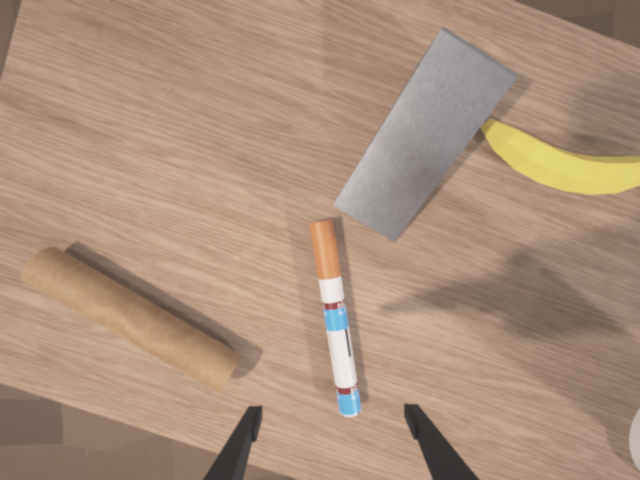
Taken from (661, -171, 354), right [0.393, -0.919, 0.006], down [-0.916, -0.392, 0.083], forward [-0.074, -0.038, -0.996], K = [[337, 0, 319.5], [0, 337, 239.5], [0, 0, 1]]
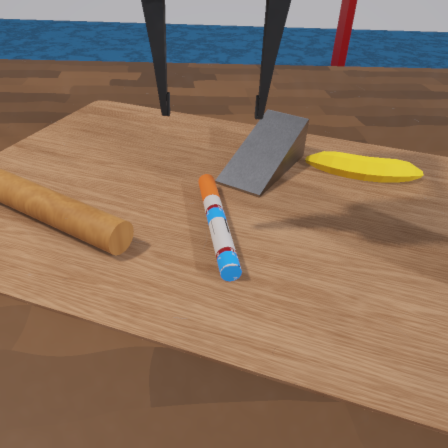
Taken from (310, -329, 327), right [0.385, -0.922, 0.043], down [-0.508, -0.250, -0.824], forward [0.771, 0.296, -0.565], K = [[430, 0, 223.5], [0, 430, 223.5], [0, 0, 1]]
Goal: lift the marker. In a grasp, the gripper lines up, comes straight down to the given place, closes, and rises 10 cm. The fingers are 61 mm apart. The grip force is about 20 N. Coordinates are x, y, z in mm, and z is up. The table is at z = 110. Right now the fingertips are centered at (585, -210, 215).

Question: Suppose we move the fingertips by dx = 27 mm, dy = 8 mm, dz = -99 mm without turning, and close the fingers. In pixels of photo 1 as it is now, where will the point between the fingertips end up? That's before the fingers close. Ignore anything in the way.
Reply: (332, 292)

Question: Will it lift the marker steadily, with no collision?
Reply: Yes.

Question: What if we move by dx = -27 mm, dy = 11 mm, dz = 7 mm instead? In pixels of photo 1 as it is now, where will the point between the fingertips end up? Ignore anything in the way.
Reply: (284, 467)

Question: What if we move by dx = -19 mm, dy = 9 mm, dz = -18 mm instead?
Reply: (300, 415)
